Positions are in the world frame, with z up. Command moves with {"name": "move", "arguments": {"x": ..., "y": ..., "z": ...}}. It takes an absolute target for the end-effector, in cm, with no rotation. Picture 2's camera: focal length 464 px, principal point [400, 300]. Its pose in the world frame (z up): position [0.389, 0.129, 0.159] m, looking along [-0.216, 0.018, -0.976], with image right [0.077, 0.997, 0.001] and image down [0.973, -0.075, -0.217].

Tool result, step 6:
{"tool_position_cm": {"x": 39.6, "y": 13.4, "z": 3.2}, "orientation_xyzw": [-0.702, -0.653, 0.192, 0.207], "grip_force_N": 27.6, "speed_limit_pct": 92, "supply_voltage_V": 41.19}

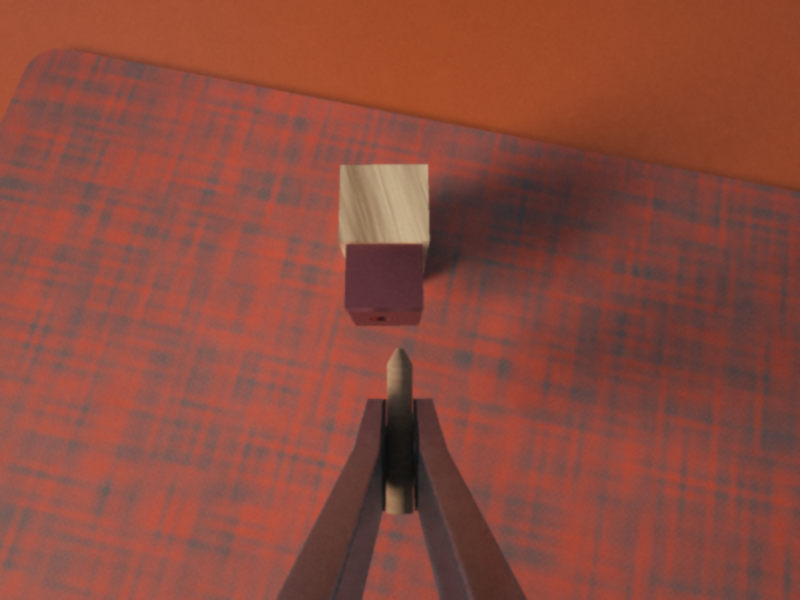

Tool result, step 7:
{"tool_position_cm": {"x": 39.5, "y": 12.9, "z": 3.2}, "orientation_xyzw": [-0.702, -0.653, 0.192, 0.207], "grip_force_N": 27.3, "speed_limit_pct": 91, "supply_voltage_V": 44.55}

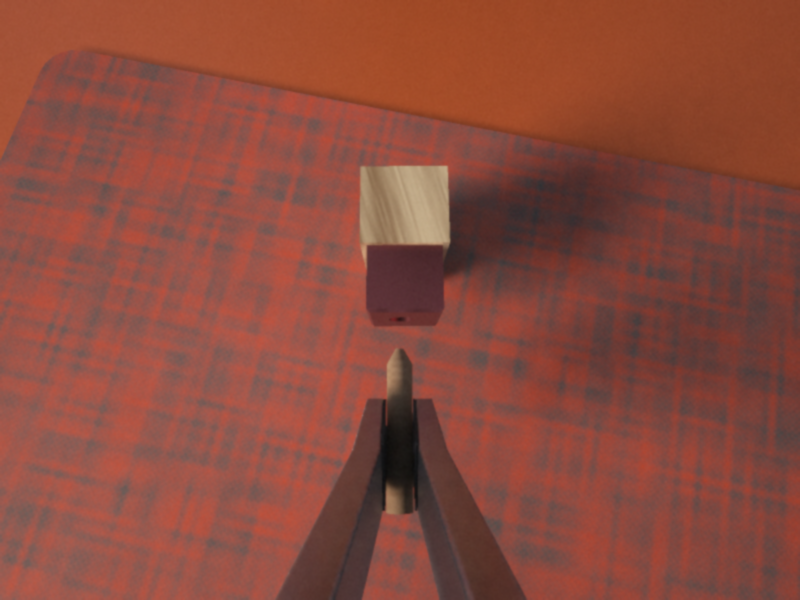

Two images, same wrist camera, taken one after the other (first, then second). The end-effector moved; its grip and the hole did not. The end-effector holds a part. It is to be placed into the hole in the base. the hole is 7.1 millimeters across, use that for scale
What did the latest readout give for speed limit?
91%
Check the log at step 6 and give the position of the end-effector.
{"x": 39.6, "y": 13.4, "z": 3.2}
